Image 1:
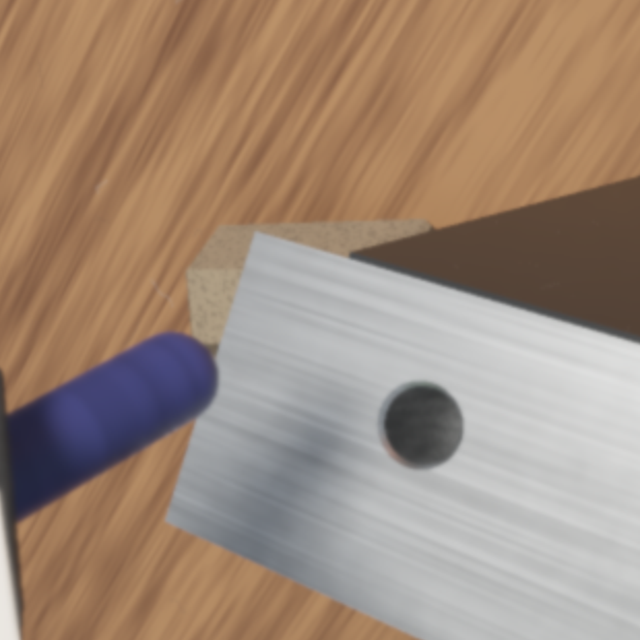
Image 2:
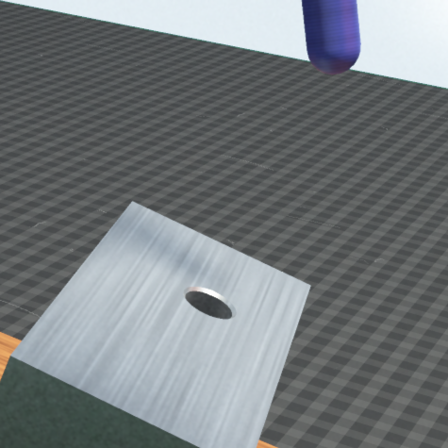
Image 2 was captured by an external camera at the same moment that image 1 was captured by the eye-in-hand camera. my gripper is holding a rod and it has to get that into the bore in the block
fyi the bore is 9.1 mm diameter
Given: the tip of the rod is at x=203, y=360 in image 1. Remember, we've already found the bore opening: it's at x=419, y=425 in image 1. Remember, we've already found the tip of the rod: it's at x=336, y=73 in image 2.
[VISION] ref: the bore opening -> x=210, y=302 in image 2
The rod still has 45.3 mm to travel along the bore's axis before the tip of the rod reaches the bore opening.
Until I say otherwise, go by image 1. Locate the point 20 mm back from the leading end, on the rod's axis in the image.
x=48, y=447

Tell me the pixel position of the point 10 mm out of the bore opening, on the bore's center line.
x=383, y=419

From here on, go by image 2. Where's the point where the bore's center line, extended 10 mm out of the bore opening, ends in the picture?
x=232, y=255

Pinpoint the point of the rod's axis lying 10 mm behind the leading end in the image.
x=330, y=11

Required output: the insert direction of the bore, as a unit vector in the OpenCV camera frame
[-0.35, 0.80, 0.49]

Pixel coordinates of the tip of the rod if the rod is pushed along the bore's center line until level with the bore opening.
x=226, y=301

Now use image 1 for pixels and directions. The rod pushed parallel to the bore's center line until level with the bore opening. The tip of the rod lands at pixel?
x=399, y=394

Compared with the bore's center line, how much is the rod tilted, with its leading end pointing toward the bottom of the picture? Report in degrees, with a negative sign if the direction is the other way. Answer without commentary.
-30.0

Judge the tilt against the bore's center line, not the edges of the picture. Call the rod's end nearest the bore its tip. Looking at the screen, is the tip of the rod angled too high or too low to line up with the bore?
Too high

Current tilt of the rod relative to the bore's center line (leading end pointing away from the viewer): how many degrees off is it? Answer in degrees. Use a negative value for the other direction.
-15.0

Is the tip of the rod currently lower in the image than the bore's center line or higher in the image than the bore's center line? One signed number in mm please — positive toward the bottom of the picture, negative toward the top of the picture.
-3.1

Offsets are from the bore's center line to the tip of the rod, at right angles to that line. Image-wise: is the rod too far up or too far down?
Too far up

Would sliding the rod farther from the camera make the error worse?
Yes

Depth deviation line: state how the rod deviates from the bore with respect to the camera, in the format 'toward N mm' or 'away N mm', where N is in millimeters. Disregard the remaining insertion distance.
away 2.9 mm

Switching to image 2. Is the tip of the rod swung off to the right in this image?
Yes.

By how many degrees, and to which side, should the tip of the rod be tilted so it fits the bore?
32.1° to the left
